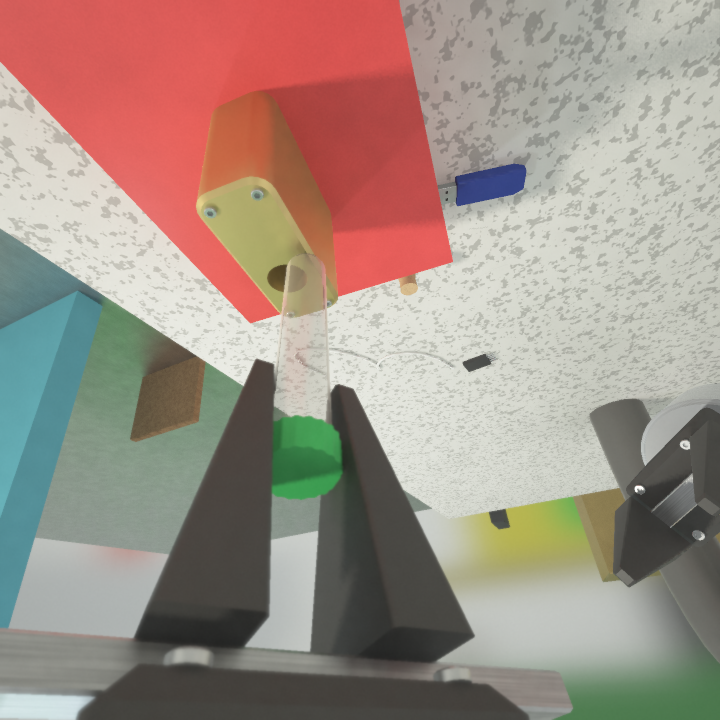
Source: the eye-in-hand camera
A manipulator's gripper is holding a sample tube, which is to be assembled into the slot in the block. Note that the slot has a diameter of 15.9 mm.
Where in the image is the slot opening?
(287, 279)
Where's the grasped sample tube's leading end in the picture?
(306, 270)
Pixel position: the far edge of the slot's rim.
(288, 292)
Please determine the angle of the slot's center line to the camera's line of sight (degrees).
46.3 degrees
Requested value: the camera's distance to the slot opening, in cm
17.6 cm
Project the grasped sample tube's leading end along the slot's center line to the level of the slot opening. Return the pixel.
(305, 261)
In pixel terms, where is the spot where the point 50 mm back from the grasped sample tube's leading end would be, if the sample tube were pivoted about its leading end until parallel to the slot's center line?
(310, 385)
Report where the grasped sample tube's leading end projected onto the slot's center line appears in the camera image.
(287, 287)
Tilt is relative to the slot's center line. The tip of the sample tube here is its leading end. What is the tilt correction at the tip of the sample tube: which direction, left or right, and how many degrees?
Left, 2.4°
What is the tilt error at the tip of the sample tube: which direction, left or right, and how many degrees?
Right, 2.4°
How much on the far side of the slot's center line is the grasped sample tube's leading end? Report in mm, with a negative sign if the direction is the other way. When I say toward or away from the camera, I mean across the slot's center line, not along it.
-10
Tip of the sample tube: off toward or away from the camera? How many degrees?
Away, 18.6°
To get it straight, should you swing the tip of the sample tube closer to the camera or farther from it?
closer
